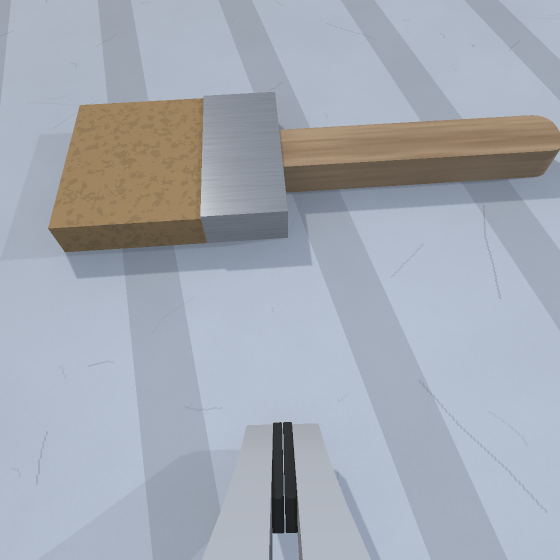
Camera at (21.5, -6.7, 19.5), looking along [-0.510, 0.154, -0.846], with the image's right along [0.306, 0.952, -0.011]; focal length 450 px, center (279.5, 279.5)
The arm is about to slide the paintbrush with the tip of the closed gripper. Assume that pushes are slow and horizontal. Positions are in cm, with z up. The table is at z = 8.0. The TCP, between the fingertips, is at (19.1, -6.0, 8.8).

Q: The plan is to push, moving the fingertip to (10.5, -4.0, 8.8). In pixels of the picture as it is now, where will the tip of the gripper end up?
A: (260, 167)

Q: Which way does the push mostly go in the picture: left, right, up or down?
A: up

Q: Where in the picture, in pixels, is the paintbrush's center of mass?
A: (261, 161)

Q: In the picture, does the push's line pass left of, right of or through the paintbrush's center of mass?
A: Through it

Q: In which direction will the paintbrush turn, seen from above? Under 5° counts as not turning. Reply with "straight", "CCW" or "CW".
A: straight
